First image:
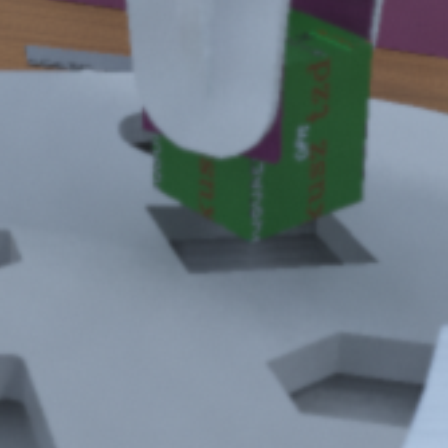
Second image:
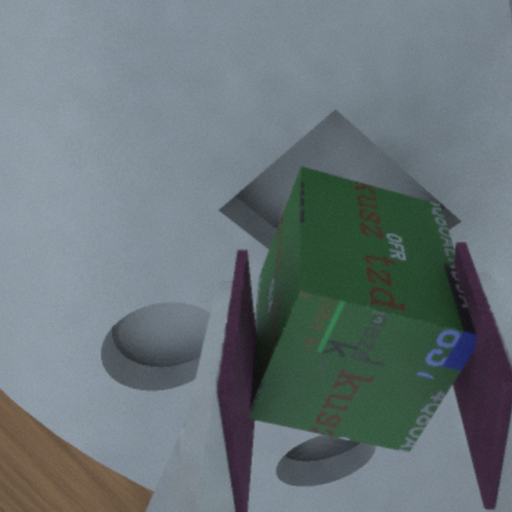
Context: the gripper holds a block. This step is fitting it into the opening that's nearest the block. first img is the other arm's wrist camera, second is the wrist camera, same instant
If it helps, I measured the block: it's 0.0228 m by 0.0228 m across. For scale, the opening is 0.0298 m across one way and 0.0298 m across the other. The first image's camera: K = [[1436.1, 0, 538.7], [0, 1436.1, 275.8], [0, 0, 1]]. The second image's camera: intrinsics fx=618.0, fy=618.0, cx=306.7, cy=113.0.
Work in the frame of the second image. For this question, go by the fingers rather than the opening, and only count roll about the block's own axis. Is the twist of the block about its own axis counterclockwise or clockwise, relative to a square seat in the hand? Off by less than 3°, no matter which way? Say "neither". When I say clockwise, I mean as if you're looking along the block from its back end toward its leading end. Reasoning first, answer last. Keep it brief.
Across its leading end, its midline runs from (278, 223) to (411, 258)
Square in the fingers, that would run from (275, 243) to (416, 239)
So it's rolled about 20° clockwise
=> clockwise
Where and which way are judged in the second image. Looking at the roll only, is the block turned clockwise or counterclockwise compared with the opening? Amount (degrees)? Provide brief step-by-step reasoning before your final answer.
Across its leading end, its midline runs from (278, 223) to (411, 258)
Matched to the opening, that would run from (294, 201) to (394, 278)
So it's rolled about 25° counterclockwise
=> counterclockwise, 25°
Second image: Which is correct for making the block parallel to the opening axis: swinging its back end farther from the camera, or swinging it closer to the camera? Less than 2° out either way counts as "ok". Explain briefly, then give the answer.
Leading end at (346, 241)
20 mm back along its center line: (355, 337)
If it were straight, that would be at (337, 341)
The difference has a component of 4.9 px closer to the camera
At about 5.15 px/mm, that's 4.9 / 5.15 = 1.0 mm
Its back end leans asin(1.0 / 20) = 3° that way, so its leading end points farther from the camera
=> farther
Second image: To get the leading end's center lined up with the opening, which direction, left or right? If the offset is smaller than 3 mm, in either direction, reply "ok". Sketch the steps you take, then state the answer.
Leading end at (346, 241), opening at (337, 215)
Gap along the axis ≈ 7.3 mm
Pushed straight in, it lands at (349, 213)
Its miss has a component of 11.5 px right
Scale that way ≈ 5.82 px/mm
Offset = 11.5 / 5.82 = 2.0 mm
=> ok
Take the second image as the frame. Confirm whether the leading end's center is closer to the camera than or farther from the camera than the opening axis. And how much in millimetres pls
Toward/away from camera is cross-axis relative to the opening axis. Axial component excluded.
closer, 0.9 mm
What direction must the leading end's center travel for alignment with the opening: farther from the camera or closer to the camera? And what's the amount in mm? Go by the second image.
farther, 0.9 mm
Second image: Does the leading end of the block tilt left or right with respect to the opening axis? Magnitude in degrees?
left, 7°
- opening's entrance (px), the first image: (259, 233)
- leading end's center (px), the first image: (259, 194)
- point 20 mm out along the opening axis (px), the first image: (265, 112)
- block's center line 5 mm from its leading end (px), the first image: (259, 165)
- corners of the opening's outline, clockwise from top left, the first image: (143, 205), (318, 199), (379, 262), (189, 274)
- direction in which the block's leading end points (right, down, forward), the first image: [-0.12, 0.87, 0.48]
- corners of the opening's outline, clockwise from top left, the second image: (218, 210), (335, 109), (461, 221), (338, 303)
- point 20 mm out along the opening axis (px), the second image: (326, 303)
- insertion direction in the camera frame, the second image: [0.12, -0.49, 0.86]
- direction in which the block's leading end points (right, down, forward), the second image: [0.00, -0.46, 0.89]
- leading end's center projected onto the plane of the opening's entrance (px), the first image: (256, 238)
